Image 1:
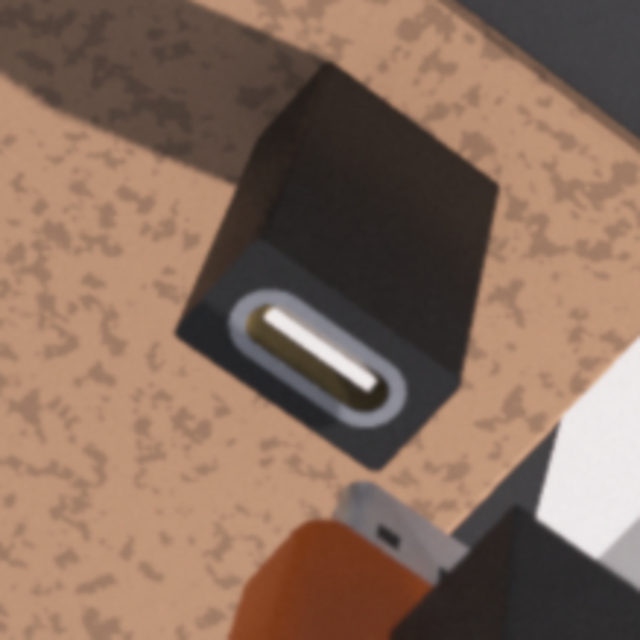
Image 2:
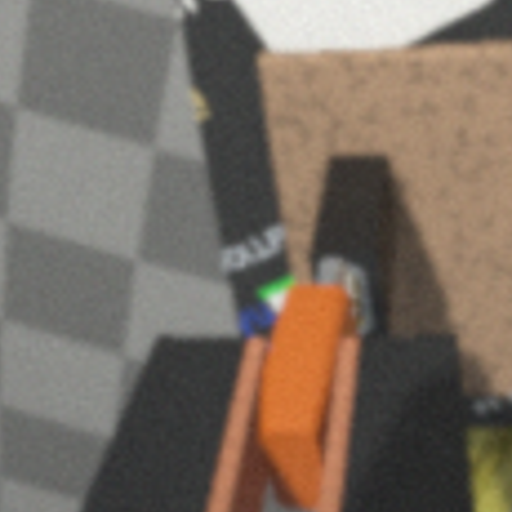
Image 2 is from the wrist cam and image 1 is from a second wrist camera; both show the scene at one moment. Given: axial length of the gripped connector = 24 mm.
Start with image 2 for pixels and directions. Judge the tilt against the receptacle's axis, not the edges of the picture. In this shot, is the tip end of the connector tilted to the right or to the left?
It's tilted to the right.
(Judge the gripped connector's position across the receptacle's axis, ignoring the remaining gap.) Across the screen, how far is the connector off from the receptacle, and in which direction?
1.3 mm to the left
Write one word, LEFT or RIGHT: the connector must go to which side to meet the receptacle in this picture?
RIGHT
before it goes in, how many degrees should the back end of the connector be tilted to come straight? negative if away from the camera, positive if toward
+2°
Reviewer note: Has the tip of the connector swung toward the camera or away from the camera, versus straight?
The tip has swung 2° toward the camera.
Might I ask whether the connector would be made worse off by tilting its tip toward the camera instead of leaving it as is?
Yes
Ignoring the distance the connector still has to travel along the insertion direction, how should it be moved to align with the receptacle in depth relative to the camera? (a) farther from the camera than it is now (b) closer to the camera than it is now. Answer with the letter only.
a
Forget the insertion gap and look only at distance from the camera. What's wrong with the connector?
Too close to the camera.
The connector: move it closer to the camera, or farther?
Farther
